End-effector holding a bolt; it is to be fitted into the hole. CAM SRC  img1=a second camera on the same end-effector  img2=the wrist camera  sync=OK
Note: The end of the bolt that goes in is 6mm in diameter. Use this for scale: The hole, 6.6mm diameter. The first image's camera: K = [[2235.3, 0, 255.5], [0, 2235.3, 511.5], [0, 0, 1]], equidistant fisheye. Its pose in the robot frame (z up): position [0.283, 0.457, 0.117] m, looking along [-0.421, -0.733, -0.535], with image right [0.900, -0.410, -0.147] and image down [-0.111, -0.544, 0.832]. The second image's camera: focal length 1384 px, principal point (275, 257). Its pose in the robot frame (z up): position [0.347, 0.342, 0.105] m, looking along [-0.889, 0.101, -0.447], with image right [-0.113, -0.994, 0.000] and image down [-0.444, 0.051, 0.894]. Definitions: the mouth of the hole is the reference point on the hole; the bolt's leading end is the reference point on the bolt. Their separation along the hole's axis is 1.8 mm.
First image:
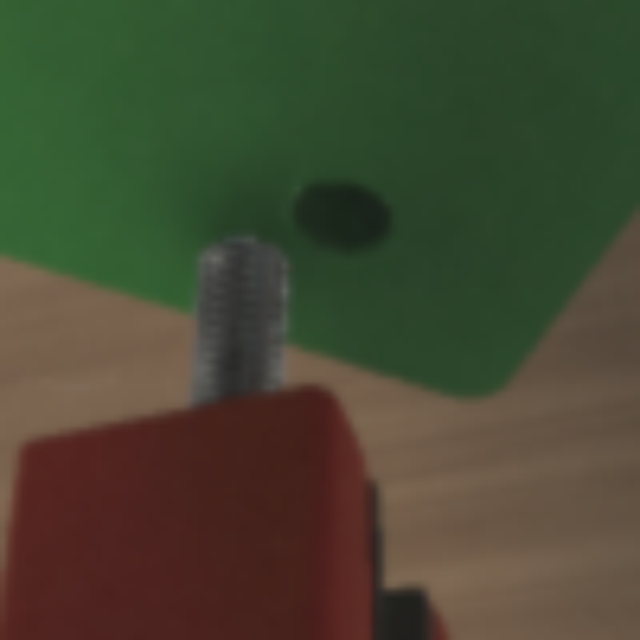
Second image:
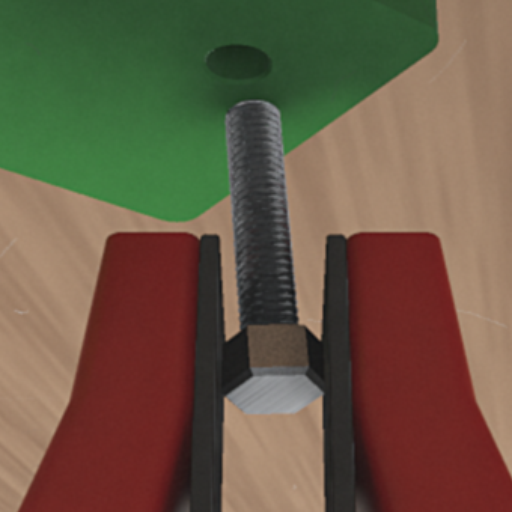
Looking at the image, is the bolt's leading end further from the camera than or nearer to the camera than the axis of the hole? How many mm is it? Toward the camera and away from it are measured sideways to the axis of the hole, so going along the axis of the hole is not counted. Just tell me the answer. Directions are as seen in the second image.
further, 6.8 mm
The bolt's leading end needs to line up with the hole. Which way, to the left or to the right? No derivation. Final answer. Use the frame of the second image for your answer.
left
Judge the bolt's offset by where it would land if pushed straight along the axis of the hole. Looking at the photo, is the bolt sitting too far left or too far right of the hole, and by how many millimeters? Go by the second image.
Too far right, 1.6 mm
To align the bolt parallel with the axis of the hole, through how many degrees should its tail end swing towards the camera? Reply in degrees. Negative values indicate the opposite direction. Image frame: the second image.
-5
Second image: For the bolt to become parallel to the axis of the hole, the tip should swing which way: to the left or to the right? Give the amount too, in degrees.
right, 4°
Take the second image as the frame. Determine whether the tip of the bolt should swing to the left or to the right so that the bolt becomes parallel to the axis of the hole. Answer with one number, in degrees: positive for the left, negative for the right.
-4
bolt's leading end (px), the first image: (244, 262)
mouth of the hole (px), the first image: (340, 218)
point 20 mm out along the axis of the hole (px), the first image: (297, 471)
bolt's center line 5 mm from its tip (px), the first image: (240, 324)
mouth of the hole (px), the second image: (237, 65)
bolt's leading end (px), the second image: (252, 115)
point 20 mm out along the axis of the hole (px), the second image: (234, 237)
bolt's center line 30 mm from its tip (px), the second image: (272, 364)
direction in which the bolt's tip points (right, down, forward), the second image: [-0.07, -0.85, 0.52]
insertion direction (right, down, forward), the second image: [0.00, -0.89, 0.45]
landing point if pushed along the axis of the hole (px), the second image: (252, 101)
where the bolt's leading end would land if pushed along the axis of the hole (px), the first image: (248, 241)
